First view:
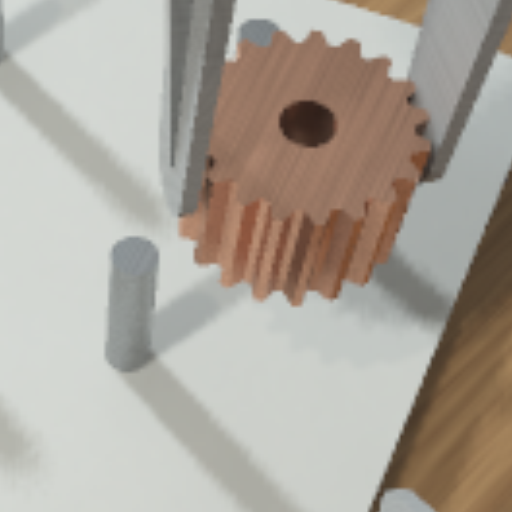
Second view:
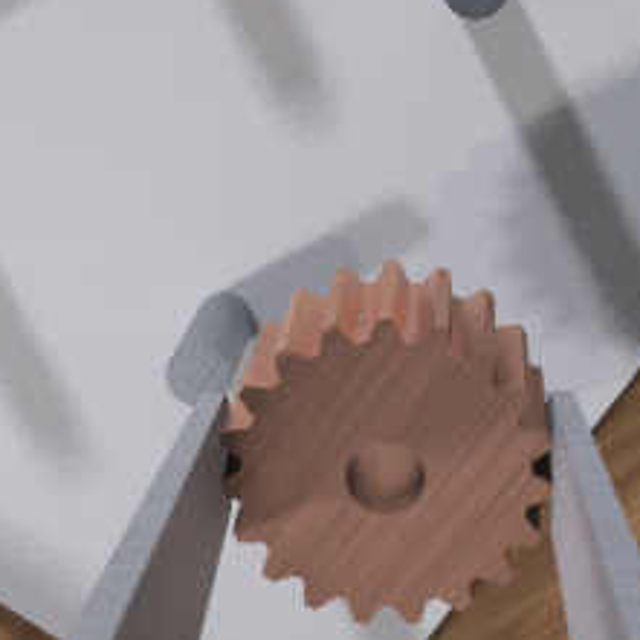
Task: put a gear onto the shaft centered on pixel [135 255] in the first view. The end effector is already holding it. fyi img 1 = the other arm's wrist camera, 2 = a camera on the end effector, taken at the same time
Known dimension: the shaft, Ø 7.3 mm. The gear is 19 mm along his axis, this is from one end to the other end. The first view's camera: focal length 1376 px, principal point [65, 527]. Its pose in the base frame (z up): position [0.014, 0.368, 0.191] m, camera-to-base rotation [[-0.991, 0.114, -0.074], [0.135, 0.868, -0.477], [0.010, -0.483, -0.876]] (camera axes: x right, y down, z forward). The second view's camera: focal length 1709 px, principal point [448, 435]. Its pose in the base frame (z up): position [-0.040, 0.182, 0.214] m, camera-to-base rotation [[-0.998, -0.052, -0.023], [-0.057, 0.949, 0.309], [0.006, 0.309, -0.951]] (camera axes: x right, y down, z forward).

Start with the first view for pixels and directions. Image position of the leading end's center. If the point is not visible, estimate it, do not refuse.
[286, 210]
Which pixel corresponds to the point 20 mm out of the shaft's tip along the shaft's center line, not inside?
[143, 159]
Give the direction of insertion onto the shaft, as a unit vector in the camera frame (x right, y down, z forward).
[-0.01, 0.48, 0.88]
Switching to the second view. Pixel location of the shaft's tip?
[198, 375]
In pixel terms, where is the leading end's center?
[393, 406]
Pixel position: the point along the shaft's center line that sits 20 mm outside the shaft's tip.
[171, 431]
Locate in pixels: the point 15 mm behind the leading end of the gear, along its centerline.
[387, 462]
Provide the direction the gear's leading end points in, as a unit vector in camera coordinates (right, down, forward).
[0.01, -0.39, 0.92]
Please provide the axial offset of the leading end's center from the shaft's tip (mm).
6.9 mm
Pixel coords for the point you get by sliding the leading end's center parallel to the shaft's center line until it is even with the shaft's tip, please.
[395, 388]
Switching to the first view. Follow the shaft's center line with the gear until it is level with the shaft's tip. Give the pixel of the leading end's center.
[279, 242]
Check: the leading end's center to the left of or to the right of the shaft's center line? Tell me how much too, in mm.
Right, 21.0 mm
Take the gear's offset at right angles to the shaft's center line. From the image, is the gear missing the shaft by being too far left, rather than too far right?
No
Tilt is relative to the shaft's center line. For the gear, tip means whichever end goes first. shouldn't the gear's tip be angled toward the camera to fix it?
yes
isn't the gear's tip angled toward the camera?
no
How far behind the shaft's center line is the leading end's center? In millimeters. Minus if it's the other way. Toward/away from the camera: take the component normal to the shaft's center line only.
+6.3
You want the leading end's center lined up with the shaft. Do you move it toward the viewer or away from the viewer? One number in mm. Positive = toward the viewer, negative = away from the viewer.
+6.3
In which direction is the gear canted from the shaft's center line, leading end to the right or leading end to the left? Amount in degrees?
Left, 1°
